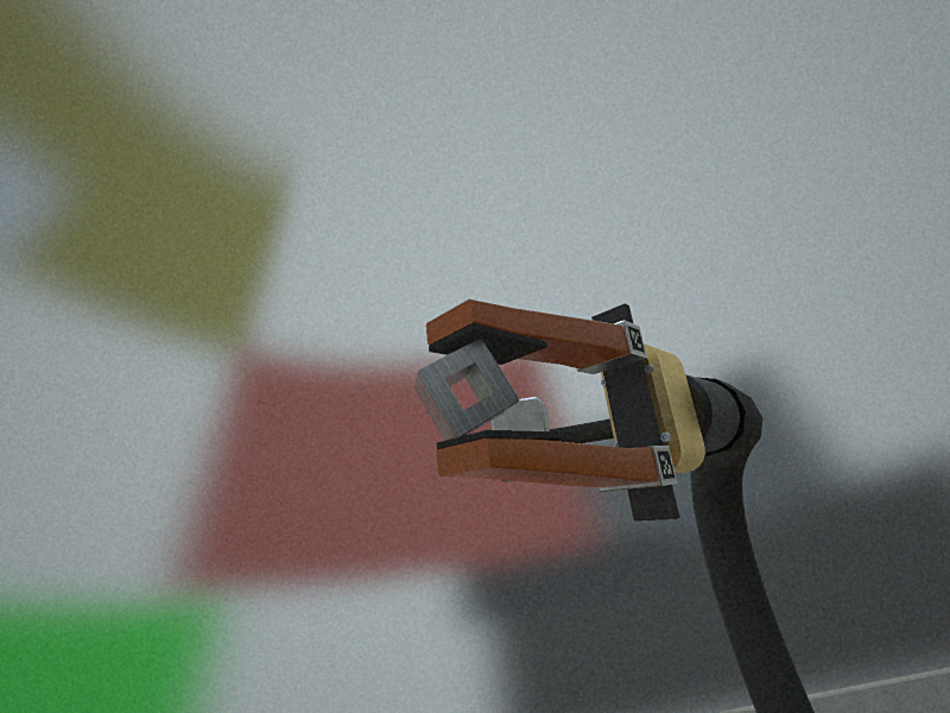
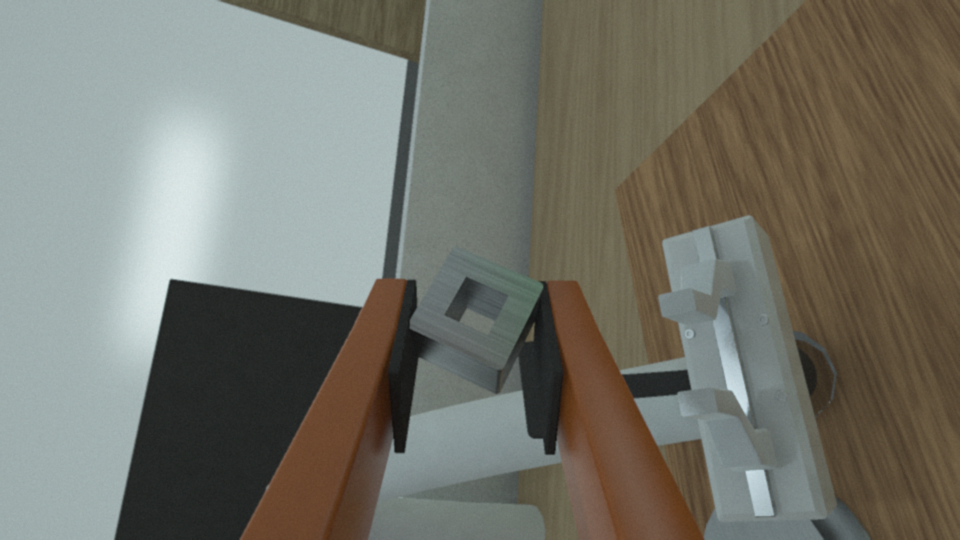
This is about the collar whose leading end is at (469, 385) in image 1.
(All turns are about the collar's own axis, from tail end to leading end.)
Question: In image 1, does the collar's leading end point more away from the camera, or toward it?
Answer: toward
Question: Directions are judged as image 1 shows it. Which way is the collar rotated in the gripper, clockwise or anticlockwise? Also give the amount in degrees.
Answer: anticlockwise, 26°
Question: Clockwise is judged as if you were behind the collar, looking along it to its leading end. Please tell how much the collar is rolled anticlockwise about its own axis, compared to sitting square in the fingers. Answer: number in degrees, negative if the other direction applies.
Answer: -26
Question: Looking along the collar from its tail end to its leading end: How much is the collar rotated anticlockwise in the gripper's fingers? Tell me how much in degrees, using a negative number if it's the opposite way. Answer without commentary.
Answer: -26
